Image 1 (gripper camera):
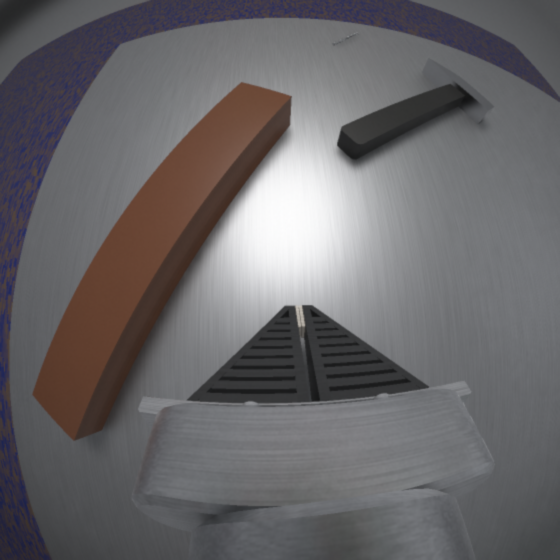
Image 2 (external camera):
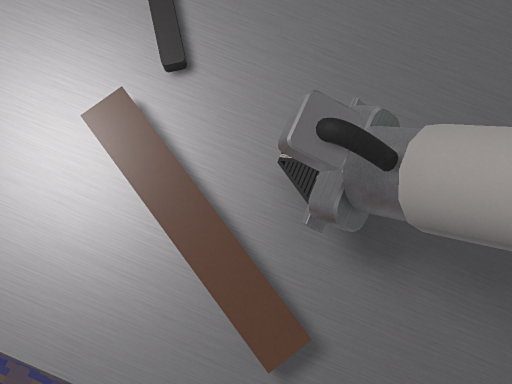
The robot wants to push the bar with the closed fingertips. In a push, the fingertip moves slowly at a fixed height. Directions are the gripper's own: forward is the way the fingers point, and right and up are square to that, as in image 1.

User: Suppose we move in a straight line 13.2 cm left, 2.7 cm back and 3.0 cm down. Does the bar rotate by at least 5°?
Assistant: Yes

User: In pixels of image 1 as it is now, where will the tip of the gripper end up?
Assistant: (64, 378)

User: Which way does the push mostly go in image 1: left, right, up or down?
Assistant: left

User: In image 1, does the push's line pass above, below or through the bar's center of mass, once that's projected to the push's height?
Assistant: Below it

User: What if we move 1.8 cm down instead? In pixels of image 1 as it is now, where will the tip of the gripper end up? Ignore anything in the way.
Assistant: (297, 341)

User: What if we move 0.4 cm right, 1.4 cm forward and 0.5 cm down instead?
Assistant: (303, 304)

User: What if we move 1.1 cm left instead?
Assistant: (274, 311)

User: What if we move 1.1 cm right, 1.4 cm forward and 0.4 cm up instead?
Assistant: (318, 288)

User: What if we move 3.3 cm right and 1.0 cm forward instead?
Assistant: (361, 297)

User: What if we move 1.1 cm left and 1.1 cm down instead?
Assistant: (274, 330)

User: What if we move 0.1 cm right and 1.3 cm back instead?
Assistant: (303, 327)
